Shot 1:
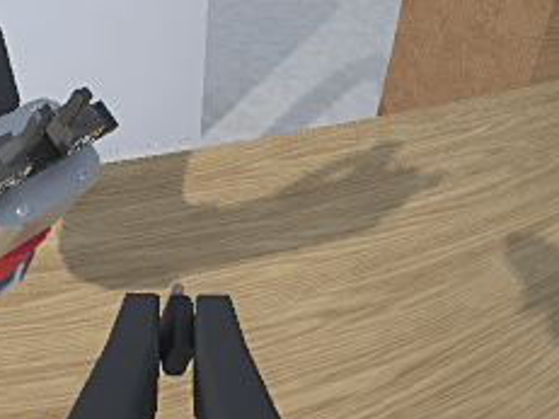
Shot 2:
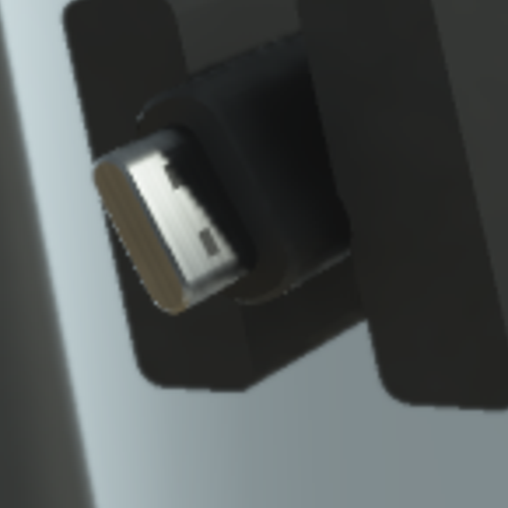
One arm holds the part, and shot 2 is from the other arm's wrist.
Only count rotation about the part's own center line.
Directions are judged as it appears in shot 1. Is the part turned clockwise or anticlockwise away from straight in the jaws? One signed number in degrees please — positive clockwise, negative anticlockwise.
19

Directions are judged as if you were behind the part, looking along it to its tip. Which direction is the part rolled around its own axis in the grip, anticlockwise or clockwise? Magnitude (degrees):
clockwise, 19°

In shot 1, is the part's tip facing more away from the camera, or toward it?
away

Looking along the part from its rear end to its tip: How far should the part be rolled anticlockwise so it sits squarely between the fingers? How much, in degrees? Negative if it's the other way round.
19
